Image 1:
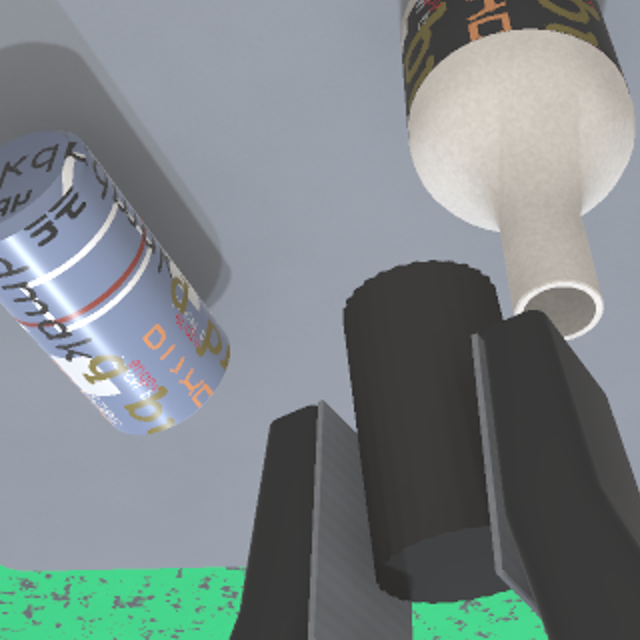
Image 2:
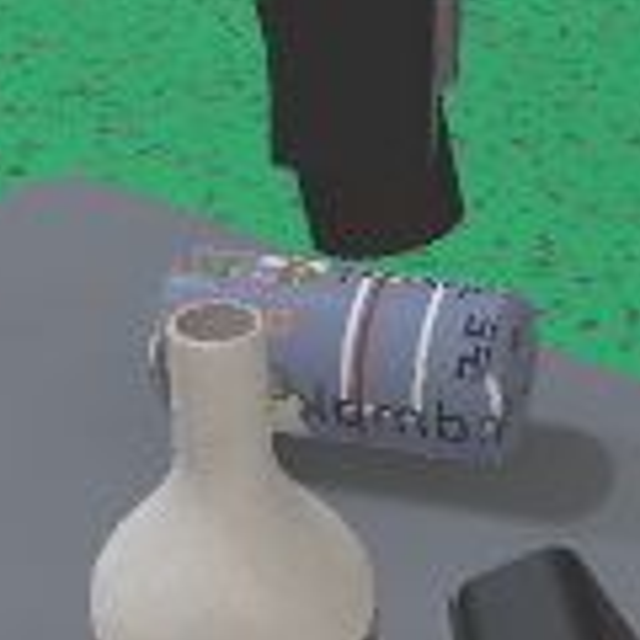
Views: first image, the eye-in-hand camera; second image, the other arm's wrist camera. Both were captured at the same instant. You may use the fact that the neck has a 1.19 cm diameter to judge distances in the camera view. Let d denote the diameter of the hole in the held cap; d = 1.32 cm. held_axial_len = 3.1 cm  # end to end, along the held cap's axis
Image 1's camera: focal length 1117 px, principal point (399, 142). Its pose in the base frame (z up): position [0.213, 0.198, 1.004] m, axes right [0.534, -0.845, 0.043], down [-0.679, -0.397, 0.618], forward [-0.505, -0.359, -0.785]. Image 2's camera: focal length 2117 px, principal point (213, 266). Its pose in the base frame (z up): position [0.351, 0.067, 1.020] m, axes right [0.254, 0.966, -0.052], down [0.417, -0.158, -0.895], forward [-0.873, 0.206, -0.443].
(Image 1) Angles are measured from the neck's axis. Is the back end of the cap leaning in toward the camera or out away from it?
away
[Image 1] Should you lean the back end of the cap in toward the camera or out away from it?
toward
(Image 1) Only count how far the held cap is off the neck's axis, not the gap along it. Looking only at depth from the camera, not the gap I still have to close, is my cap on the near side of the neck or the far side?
It's on the near side.
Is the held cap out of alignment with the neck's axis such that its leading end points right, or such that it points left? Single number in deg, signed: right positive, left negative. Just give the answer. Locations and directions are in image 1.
-4
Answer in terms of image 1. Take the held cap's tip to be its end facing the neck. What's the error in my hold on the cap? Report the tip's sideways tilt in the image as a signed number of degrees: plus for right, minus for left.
-4°
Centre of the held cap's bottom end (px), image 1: (420, 307)
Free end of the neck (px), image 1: (559, 312)
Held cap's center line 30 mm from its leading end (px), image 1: (465, 553)
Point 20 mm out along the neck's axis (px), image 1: (585, 438)
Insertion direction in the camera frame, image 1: [-0.04, -0.62, 0.79]
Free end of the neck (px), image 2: (215, 322)
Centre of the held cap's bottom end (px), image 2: (387, 225)
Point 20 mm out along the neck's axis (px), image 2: (206, 168)
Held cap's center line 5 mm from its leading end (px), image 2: (379, 187)
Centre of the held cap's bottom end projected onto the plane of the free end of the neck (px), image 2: (389, 289)
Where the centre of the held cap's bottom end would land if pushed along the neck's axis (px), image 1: (416, 256)
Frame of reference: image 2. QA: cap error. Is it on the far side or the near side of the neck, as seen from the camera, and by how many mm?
Far side, 6.8 mm
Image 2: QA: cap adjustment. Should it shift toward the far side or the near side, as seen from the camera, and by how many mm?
Near side, 6.8 mm
